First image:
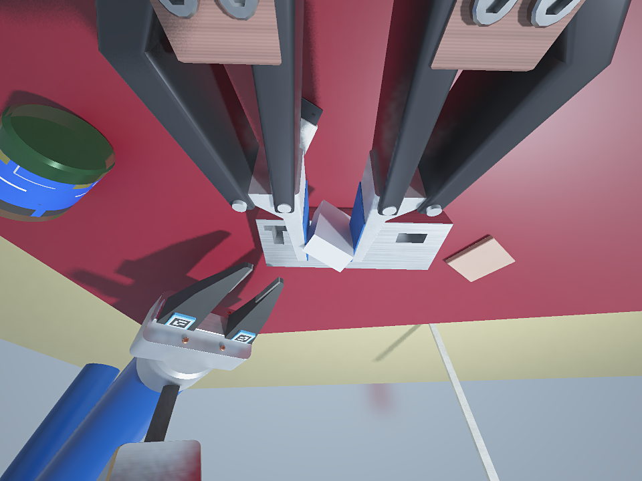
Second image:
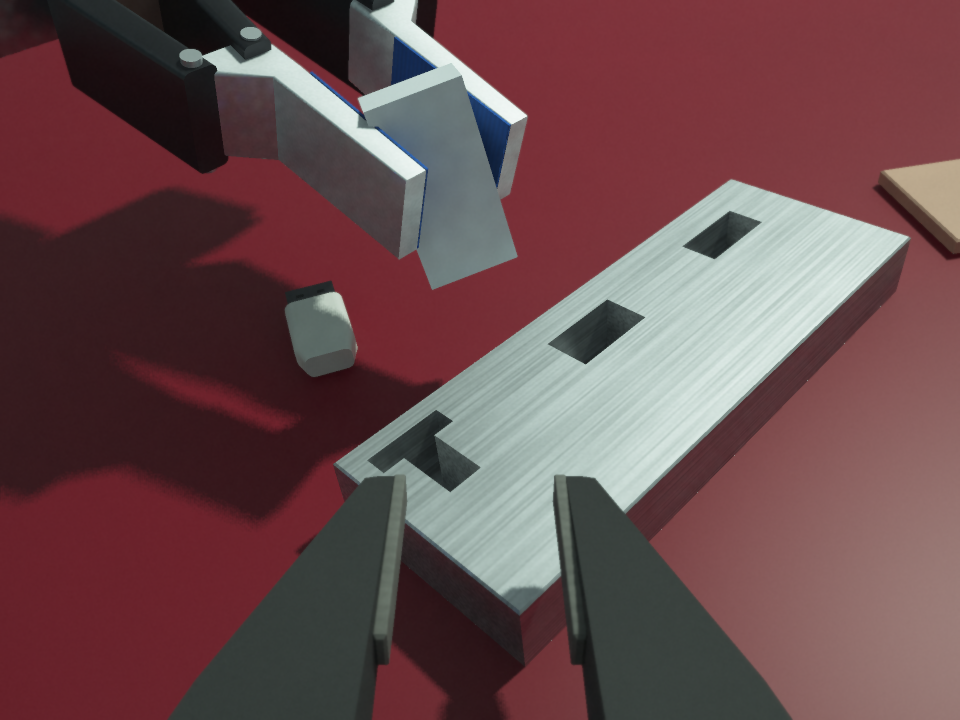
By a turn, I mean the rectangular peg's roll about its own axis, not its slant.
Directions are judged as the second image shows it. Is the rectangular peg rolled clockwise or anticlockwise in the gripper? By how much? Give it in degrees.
31° clockwise

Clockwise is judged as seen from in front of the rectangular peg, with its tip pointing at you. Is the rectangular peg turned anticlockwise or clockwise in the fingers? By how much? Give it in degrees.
31° anticlockwise

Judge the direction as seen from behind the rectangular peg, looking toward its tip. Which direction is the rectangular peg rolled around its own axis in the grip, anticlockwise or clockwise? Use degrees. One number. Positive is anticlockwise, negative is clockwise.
-31

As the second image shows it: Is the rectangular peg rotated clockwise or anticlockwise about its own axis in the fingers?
clockwise
